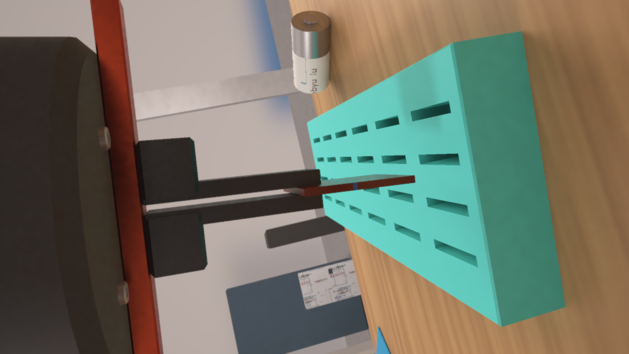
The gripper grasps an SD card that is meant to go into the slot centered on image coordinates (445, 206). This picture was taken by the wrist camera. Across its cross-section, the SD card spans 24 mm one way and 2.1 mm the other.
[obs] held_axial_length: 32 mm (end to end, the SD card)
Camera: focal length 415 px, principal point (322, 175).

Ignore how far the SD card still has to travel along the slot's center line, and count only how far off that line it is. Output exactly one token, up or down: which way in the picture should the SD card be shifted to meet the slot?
down

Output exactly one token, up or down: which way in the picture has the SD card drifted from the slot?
up

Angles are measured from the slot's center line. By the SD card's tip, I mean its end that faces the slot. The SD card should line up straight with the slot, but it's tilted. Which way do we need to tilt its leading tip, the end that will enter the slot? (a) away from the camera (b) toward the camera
b

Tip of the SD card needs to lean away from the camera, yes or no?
No

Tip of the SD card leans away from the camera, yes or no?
Yes

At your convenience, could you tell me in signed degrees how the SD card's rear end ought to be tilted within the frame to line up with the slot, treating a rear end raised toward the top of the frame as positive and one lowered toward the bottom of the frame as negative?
-4.8°

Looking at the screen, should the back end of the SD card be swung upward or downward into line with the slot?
downward

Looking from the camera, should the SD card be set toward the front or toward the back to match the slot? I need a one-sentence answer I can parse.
It should be set toward the front.

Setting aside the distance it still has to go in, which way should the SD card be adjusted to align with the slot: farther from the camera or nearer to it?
Nearer
